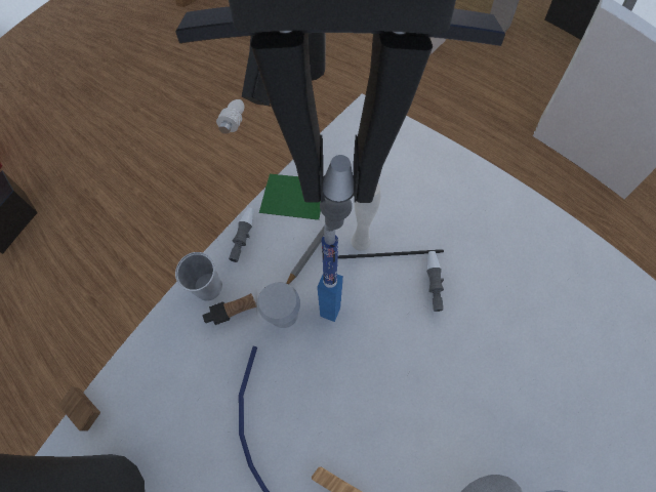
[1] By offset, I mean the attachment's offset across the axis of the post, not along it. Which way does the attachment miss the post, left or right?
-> right
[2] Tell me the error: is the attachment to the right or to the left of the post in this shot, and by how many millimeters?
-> To the right, 2.9 millimeters
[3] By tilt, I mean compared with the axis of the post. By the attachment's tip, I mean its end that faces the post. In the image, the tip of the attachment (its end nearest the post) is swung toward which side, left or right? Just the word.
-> left
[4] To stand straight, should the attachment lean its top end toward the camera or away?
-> away
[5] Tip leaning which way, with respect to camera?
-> Away from the camera.
